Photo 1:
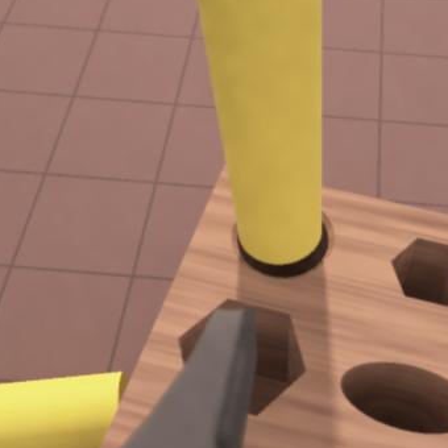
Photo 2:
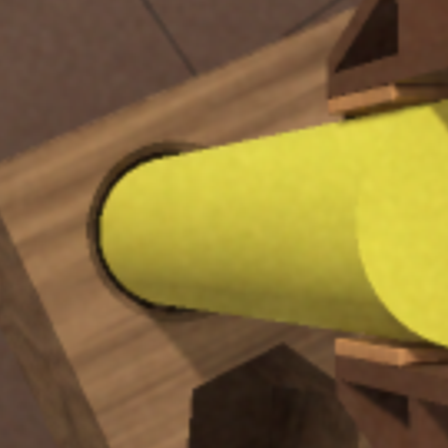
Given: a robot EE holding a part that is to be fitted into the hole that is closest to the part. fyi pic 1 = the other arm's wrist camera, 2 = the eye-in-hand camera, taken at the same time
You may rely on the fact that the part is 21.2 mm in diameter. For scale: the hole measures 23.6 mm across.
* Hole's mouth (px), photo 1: (283, 235)
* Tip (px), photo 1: (280, 229)
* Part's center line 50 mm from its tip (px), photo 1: (265, 68)
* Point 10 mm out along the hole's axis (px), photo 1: (283, 211)
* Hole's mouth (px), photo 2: (177, 231)
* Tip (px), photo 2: (173, 231)
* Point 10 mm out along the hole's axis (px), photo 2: (197, 229)
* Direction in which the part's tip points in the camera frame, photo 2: [-0.37, 0.00, 0.93]
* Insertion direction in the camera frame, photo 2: [-0.41, 0.03, 0.91]
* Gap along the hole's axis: 1.7 mm
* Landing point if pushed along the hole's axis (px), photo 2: (170, 231)
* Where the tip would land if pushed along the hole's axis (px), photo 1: (280, 233)
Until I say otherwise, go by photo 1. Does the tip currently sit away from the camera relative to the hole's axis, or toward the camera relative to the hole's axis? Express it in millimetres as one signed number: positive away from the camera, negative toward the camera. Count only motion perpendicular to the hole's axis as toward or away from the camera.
0.6
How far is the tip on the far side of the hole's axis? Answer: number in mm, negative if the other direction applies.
0.6
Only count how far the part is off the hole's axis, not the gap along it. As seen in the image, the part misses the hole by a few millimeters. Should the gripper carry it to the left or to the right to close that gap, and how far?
To the right, 0.8 mm
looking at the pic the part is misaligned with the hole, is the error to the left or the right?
to the left
